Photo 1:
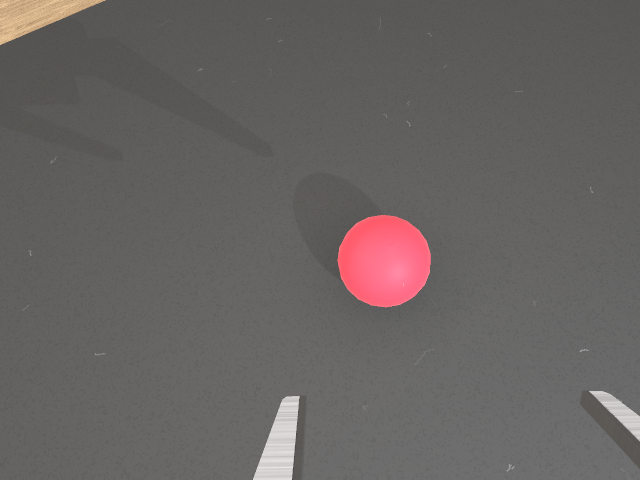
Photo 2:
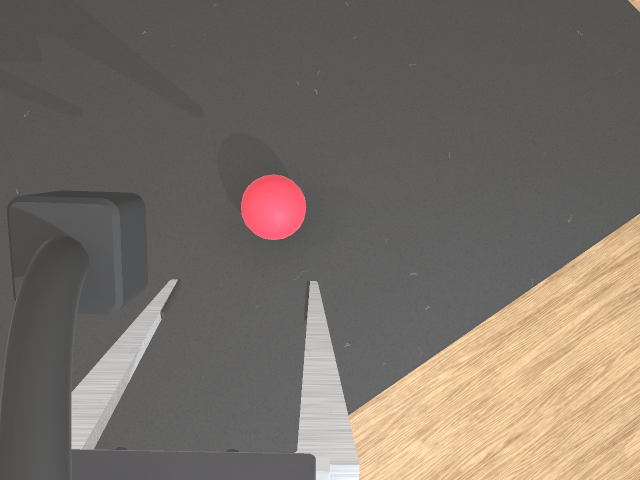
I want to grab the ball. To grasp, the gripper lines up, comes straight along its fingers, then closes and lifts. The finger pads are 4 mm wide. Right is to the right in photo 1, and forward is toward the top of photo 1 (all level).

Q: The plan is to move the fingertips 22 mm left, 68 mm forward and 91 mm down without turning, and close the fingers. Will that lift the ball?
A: No.

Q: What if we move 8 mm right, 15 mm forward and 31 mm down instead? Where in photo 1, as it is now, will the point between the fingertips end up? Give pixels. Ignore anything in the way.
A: [436, 355]

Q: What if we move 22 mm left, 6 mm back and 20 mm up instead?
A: [362, 429]

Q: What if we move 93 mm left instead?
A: [77, 399]

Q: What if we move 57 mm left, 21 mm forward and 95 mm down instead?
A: [271, 361]
